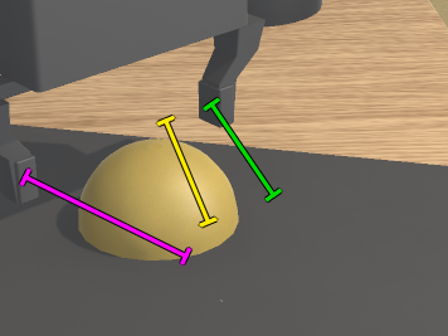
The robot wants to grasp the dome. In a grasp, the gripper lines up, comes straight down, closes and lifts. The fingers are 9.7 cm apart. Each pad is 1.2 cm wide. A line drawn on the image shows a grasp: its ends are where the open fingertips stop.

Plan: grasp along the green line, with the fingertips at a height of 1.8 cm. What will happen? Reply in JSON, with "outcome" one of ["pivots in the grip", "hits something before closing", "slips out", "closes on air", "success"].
{"outcome": "closes on air"}
